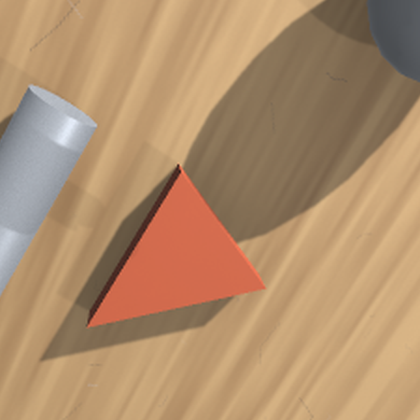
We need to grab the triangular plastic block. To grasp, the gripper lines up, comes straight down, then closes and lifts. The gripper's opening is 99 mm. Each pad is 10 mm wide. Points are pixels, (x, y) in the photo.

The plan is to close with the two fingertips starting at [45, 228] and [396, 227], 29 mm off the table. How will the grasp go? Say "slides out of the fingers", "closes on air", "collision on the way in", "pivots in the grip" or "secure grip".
closes on air
